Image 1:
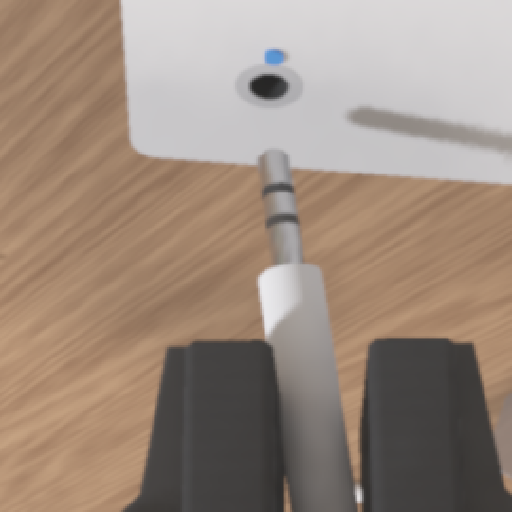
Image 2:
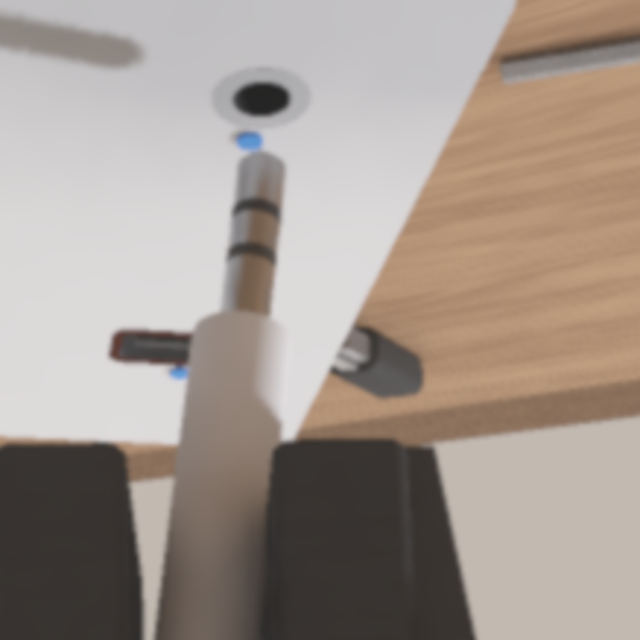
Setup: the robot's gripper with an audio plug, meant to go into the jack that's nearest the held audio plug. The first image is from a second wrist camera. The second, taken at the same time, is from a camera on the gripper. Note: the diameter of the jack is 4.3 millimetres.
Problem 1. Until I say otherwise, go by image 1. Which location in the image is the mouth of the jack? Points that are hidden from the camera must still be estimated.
(269,86)

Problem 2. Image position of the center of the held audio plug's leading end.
(272,154)

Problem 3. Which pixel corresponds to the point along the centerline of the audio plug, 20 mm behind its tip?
(298,331)

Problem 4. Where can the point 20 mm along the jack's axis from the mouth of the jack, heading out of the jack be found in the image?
(269,257)

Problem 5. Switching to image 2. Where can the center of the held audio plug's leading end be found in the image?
(262,162)

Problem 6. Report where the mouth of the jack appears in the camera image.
(261,99)

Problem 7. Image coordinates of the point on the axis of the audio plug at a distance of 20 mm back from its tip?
(233,417)

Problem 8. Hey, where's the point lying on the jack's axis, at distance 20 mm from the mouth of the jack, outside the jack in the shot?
(269,351)

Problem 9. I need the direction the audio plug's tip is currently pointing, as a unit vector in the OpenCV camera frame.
[0.10, -0.95, 0.31]

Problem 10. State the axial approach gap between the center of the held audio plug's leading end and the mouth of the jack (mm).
7

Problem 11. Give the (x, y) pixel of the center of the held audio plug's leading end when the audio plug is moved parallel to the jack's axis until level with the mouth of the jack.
(260,78)

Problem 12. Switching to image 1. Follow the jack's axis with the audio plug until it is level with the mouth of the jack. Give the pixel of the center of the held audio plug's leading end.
(272,100)

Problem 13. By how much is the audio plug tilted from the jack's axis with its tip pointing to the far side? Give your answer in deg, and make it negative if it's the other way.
-3

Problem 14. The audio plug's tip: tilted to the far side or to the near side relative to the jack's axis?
Near side

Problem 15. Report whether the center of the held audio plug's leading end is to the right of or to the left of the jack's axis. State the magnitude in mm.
0 mm

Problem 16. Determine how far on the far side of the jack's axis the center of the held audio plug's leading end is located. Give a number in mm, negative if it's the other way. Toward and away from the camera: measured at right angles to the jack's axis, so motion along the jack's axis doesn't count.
2

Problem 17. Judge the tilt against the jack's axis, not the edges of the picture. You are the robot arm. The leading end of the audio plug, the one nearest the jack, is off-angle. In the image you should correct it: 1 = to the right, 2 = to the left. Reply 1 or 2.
1

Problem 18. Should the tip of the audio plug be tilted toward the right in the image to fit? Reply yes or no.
yes
